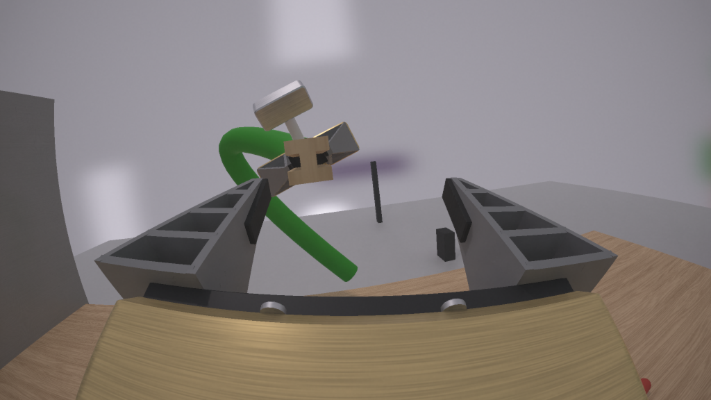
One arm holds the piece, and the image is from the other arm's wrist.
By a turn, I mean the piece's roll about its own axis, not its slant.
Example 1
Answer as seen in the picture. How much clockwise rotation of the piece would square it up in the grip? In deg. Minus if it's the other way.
-20.9

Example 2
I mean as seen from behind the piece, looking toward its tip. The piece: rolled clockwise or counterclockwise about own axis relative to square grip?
Counterclockwise
